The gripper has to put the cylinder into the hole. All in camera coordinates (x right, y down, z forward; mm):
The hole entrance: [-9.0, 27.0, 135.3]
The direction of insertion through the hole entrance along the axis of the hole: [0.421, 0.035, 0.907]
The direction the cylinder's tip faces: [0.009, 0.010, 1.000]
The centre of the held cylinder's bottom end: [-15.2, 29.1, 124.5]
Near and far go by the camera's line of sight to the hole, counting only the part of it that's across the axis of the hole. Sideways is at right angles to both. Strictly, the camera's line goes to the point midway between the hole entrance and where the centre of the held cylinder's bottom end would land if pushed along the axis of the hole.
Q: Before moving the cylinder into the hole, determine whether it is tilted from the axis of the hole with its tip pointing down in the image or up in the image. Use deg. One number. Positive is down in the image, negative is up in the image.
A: -9
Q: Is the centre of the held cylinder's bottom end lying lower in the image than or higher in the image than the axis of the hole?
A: Lower
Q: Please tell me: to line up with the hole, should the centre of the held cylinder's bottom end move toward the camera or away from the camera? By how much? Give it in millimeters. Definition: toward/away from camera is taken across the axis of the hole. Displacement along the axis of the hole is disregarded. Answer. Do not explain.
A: Toward, 1.8 mm
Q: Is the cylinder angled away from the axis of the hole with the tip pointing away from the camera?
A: Yes
